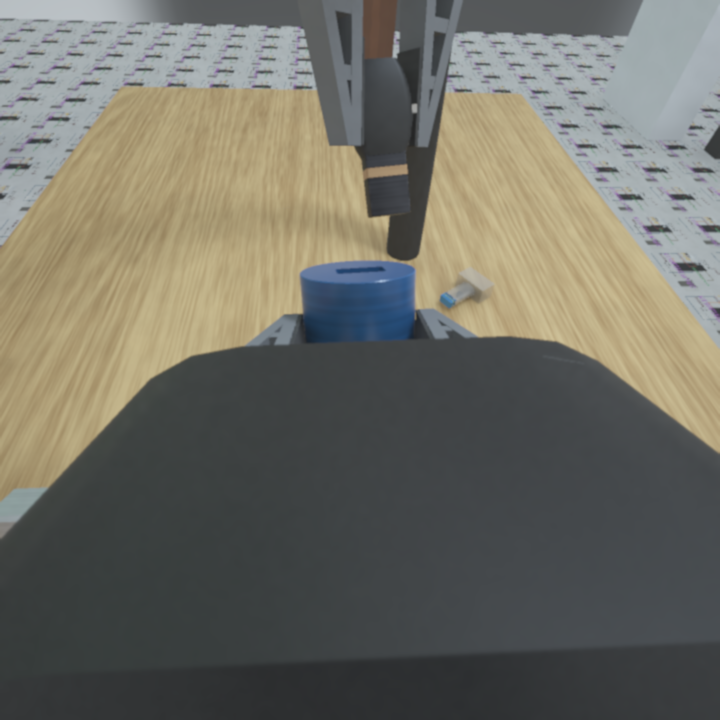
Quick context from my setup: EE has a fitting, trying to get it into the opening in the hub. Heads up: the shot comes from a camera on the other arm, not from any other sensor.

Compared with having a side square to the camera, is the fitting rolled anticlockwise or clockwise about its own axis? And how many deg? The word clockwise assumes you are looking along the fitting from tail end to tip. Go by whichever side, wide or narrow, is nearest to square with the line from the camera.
Anticlockwise, 16 deg
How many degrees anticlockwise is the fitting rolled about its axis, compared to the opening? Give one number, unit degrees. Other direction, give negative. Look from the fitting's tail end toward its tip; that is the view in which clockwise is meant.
5
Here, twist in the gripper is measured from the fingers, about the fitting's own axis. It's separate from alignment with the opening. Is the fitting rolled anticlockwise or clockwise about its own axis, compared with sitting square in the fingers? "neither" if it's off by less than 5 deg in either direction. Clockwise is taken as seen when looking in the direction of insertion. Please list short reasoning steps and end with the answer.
Across its tip, its midline runs from [370, 217] to [407, 213]
Square in the fingers, that would run from [373, 216] to [403, 213]
So it's rolled about 23° clockwise
So: Clockwise
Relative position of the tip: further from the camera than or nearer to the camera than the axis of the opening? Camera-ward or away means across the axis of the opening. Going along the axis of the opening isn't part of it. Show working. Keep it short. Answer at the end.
Tip at [389, 215], opening at [360, 270]
Gap along the axis ≈ 13.7 mm
Pushed straight in, it lands at [389, 257]
Its miss has a component of 12.0 px further from the camera
Scale that way ≈ 0.55 px/mm
Offset = 12.0 / 0.55 = 21.8 mm
So: Further
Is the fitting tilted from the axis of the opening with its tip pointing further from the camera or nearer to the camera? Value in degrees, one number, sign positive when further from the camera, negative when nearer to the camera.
-7
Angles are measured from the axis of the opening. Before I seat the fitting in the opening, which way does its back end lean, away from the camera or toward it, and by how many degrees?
Away from the camera, by 7 degrees.
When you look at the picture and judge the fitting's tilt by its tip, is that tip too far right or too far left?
The tip is too far right.
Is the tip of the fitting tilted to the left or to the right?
The tip is tilted to the right.
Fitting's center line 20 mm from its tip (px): [382, 149]
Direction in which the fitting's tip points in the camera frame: [0.12, 0.96, 0.26]
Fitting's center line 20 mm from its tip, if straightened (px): [388, 148]
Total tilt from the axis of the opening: 9 deg
